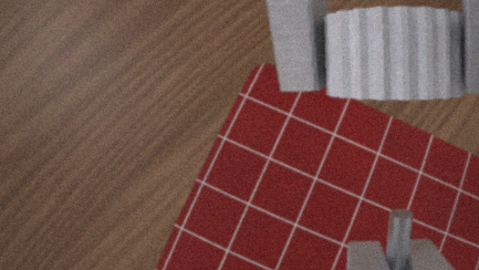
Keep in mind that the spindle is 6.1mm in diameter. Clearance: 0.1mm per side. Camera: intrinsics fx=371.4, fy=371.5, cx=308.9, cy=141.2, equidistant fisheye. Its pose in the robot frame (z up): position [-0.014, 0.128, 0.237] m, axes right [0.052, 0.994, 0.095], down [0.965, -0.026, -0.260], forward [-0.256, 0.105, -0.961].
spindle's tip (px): (401, 213)
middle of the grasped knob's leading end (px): (395, 93)
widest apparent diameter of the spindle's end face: 23 px
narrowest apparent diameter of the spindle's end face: 10 px
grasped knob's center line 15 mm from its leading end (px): (394, 27)
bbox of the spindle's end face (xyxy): [389, 208, 412, 218]
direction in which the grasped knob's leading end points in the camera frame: [0.04, 0.98, 0.21]
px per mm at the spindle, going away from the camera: 1.6
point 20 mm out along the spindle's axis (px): (407, 138)
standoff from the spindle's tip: 31.2 mm
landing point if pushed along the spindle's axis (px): (388, 219)
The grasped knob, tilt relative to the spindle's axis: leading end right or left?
right
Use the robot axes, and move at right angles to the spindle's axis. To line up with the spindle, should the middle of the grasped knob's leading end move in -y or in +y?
+y
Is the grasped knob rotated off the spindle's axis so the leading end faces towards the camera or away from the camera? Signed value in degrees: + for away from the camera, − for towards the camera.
-1
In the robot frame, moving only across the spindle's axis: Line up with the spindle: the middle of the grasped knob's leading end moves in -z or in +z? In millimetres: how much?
-z, 2.2 mm
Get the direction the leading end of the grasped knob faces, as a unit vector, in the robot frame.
[0.89, 0.03, -0.45]
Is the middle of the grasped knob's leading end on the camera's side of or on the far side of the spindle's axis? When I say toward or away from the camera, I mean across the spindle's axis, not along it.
camera's side
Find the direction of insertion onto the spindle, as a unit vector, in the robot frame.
[0.88, 0.00, -0.48]
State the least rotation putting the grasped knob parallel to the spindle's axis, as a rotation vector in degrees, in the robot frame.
[-1, 2, -2]
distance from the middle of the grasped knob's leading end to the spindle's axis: 5.1 mm
